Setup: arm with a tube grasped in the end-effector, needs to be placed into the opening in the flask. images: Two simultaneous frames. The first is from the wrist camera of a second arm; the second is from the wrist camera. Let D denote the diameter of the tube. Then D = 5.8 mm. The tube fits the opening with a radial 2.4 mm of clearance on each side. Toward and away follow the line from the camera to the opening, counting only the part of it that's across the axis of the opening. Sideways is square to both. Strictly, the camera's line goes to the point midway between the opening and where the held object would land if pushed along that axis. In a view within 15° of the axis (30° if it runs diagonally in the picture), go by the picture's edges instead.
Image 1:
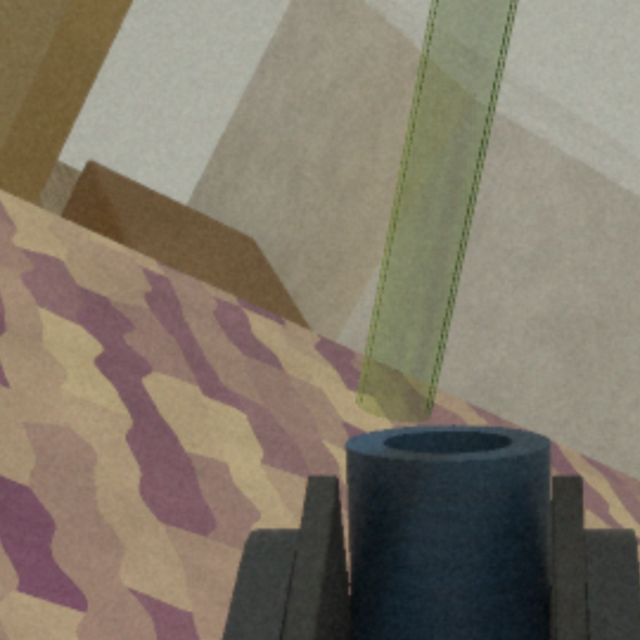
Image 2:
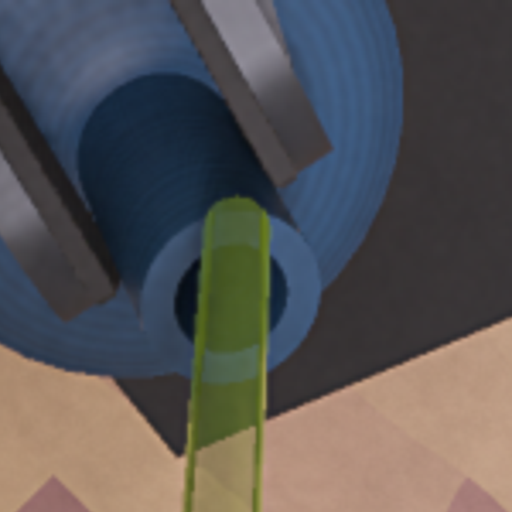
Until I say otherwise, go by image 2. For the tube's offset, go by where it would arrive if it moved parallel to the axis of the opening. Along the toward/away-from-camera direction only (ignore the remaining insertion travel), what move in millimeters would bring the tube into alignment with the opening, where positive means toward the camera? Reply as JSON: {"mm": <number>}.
{"mm": -8}
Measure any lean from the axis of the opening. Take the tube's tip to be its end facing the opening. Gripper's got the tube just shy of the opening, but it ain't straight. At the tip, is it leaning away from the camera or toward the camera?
Away
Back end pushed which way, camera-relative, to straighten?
Away from the camera.
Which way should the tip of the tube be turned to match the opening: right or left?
Left
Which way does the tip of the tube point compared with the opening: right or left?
Right
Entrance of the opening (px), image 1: (448, 441)
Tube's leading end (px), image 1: (393, 408)
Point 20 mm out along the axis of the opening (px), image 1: (444, 184)
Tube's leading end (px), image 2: (237, 229)
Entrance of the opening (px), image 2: (231, 299)
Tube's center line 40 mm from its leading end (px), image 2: (224, 471)
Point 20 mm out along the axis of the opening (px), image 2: (286, 409)
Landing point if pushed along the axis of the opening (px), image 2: (227, 209)
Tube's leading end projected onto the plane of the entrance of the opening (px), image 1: (394, 459)
